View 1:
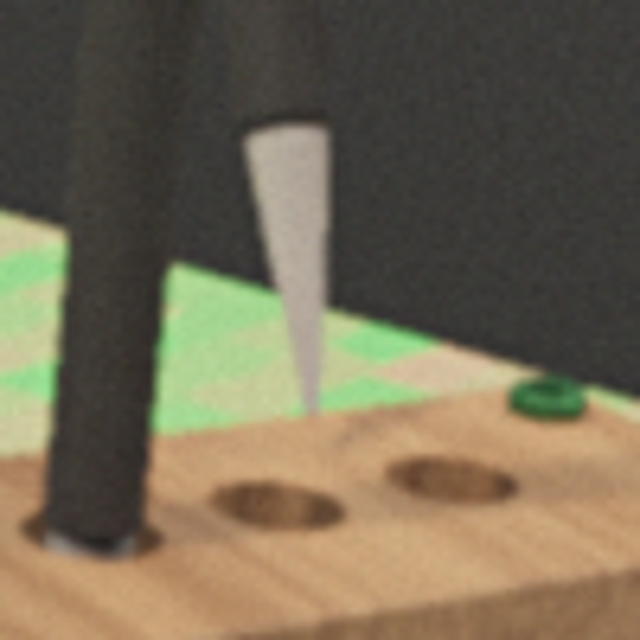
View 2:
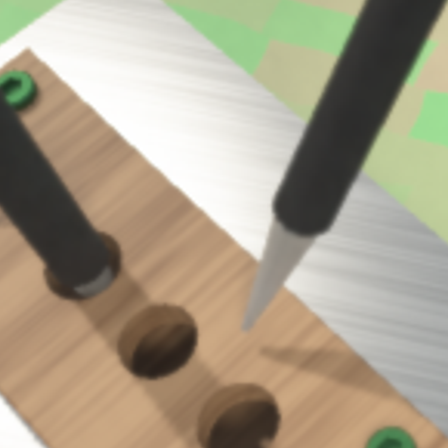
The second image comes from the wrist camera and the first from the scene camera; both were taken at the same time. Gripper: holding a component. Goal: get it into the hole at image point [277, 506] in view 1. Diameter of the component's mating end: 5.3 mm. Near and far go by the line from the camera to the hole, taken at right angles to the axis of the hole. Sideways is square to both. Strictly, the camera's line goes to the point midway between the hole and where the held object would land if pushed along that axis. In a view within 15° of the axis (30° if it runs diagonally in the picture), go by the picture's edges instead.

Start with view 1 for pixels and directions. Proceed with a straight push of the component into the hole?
Not yet. Swing the component's back end 12° right and 29° toward the camera, pivoting on its leading end. Shift the component 1.6 mm left and 10.3 mm toward the camera. Then push it straight in.
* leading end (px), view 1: [312, 413]
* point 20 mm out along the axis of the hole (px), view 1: [311, 202]
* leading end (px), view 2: [245, 328]
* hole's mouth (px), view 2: [157, 340]
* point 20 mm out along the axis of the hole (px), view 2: [103, 262]
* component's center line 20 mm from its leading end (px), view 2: [304, 209]
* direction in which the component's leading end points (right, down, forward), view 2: [-0.42, 0.71, 0.57]
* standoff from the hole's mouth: 2.8 mm
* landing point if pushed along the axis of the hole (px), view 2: [250, 338]
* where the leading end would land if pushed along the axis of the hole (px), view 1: [308, 453]
